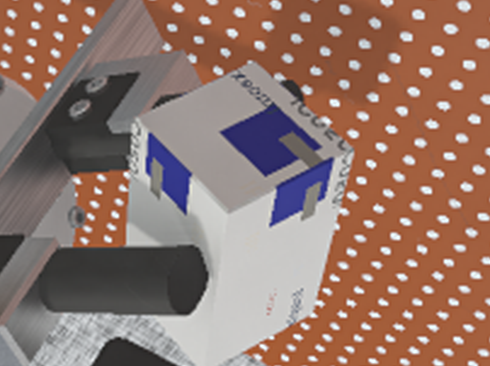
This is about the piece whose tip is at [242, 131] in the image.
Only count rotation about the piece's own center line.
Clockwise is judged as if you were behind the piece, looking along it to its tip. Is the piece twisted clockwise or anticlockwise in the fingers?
Anticlockwise
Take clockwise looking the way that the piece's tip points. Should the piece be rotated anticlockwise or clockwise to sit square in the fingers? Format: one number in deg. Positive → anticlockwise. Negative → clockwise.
-29
